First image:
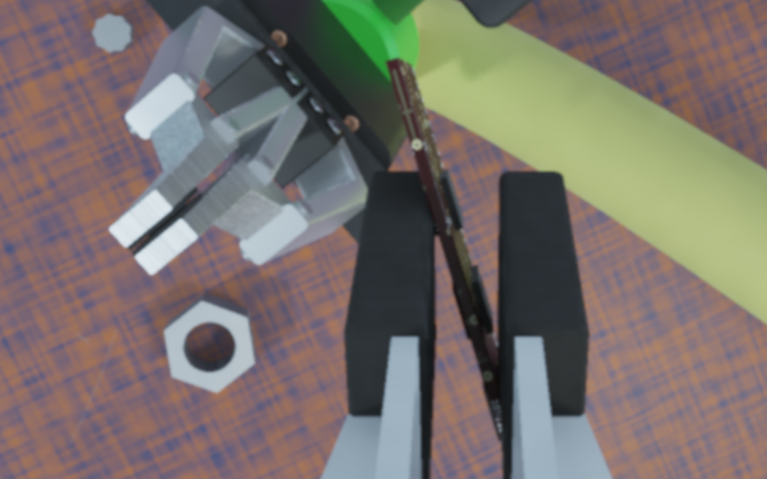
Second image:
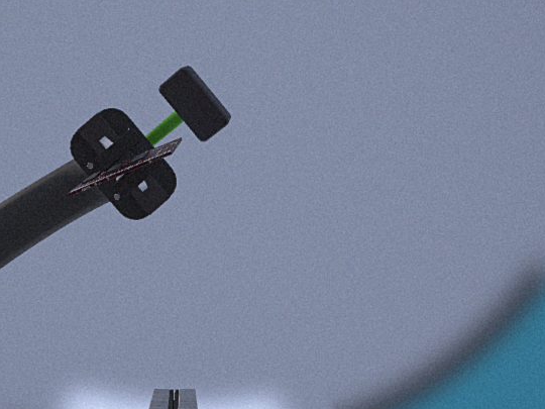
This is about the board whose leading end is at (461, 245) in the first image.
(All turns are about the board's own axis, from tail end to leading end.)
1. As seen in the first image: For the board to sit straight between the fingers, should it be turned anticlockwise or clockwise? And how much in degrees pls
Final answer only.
17° clockwise
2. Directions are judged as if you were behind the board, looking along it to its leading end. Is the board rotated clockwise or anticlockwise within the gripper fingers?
Anticlockwise
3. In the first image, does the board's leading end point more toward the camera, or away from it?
Away
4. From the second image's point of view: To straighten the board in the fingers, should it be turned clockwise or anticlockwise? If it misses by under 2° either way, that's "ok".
Anticlockwise
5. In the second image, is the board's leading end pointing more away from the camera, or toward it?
Toward
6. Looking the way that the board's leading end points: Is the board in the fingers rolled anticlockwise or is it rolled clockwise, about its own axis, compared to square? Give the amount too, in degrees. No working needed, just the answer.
17° anticlockwise
